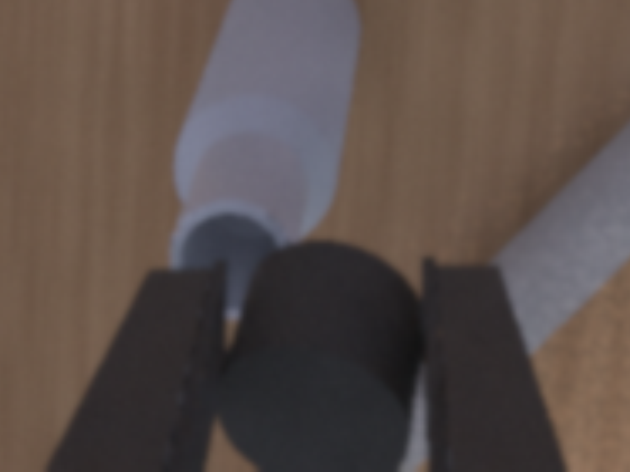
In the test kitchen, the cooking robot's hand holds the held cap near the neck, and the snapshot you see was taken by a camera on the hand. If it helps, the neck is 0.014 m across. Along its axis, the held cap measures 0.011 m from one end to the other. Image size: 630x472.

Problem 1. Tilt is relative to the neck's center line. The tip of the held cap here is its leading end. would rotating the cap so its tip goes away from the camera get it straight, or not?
yes
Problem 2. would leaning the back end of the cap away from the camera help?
no
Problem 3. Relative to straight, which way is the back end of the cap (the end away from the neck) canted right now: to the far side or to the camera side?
Far side
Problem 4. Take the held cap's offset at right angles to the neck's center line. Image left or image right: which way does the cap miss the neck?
Image right
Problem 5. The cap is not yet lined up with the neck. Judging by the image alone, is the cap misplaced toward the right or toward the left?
Toward the right
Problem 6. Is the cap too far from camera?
No
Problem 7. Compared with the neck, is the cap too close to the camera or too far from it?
Too close
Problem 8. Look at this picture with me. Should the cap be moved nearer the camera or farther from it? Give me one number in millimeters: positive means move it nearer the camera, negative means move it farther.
-4.6 mm
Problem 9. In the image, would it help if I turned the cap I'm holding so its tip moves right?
No
